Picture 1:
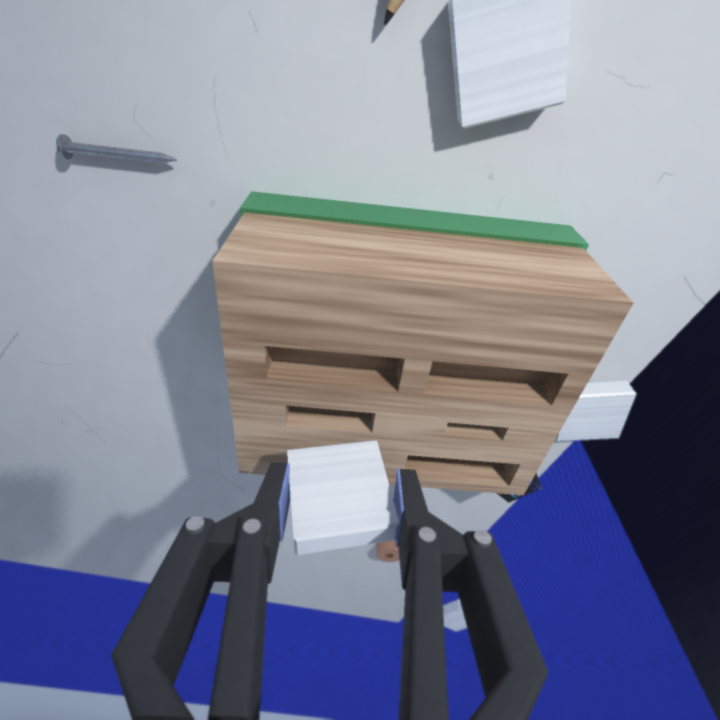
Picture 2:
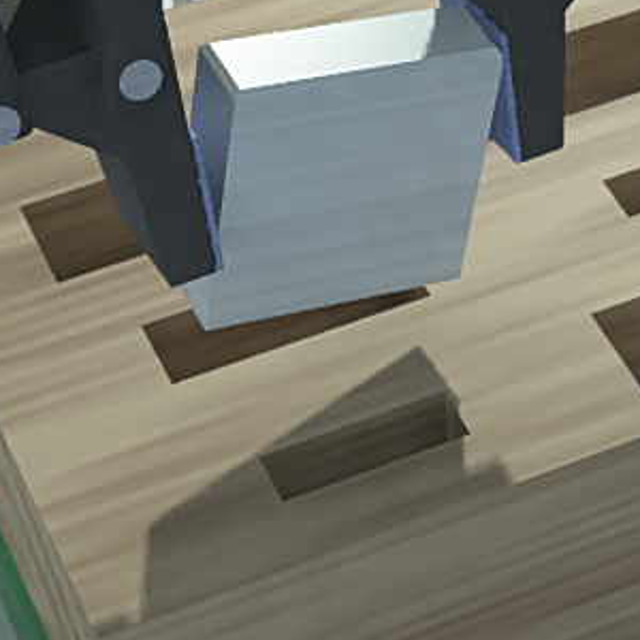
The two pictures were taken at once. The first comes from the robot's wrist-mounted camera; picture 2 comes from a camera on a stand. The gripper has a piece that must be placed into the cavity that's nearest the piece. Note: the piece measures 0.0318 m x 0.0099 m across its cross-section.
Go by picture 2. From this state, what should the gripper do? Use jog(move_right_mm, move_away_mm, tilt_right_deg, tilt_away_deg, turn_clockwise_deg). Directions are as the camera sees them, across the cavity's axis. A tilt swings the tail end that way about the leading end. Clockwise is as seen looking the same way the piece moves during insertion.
jog(-3.8, 5.8, -12, -3, 2)
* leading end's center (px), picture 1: (332, 452)
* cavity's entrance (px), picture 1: (330, 419)
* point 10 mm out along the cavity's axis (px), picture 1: (327, 440)
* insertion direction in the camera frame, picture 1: [0.02, -0.62, 0.78]
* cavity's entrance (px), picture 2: (286, 310)
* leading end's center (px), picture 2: (316, 281)
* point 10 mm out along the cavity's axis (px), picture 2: (279, 249)
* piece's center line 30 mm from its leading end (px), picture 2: (350, 72)
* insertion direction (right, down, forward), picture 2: [0.01, 0.71, 0.70]
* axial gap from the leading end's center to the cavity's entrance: 9.7 mm
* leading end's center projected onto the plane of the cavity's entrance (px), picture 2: (323, 341)
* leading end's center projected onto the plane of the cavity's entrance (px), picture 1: (334, 432)
